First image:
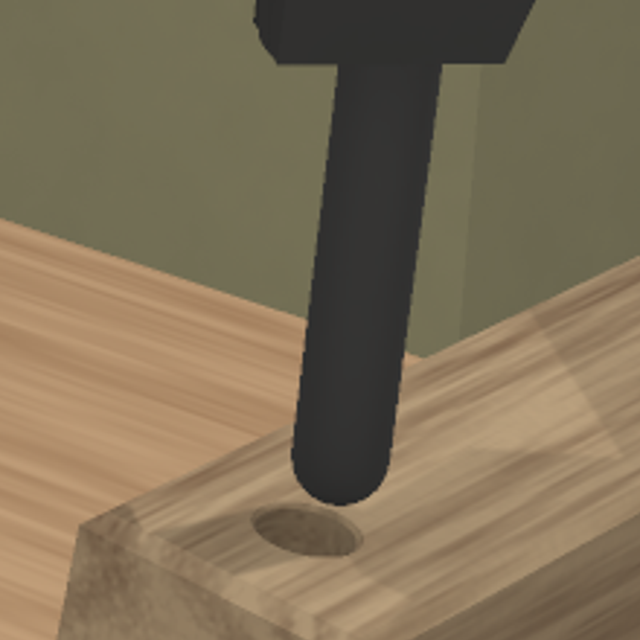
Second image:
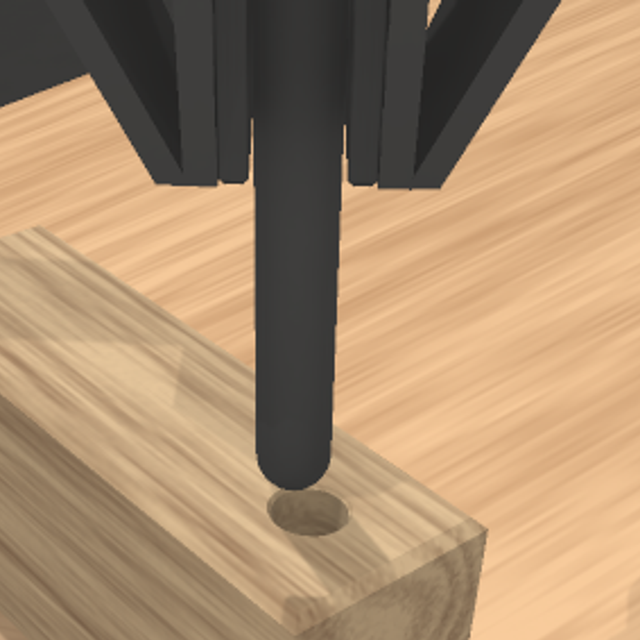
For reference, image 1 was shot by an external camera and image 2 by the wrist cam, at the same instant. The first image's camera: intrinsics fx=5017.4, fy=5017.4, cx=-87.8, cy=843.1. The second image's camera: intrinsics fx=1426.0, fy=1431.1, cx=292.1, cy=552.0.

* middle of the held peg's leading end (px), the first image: (335, 499)
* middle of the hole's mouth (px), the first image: (307, 529)
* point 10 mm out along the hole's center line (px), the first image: (345, 358)
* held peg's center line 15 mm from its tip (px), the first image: (368, 235)
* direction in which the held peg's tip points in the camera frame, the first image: [-0.07, 0.86, 0.51]
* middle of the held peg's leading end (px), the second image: (293, 480)
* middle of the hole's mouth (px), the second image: (309, 509)
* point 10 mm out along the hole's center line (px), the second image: (318, 386)
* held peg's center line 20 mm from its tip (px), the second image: (297, 227)
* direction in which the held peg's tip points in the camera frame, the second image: [-0.01, 0.72, 0.69]
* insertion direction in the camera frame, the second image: [-0.05, 0.77, 0.63]
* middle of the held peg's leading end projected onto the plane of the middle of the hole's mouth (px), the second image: (292, 494)
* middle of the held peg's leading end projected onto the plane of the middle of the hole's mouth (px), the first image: (330, 519)
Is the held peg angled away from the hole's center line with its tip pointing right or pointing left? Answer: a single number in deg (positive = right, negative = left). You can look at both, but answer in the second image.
2
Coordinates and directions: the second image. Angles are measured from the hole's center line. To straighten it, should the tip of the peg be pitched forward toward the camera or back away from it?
The tip should be pitched forward toward the camera.
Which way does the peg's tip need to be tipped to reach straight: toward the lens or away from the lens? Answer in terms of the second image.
Toward the lens, by 5°.
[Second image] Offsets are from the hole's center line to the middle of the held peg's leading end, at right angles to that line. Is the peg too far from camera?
Yes
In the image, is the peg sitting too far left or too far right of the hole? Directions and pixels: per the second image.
Left
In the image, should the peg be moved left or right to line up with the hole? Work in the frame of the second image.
Right
